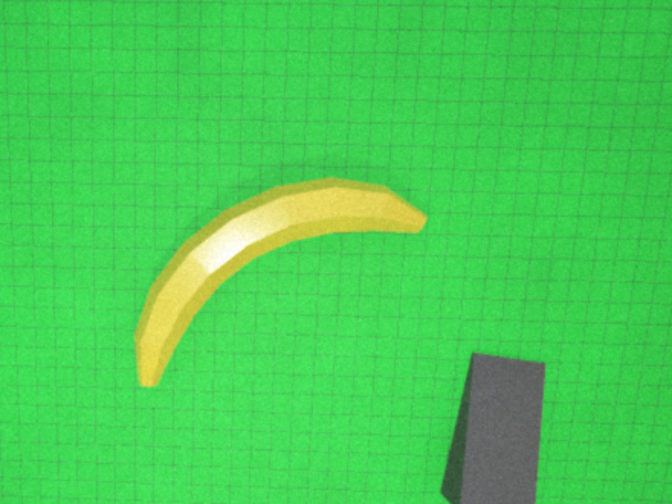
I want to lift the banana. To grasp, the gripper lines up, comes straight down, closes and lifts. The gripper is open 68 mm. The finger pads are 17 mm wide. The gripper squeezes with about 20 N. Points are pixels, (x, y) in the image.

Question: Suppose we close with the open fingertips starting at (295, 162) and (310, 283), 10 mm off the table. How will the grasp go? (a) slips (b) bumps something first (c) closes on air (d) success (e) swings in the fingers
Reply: d
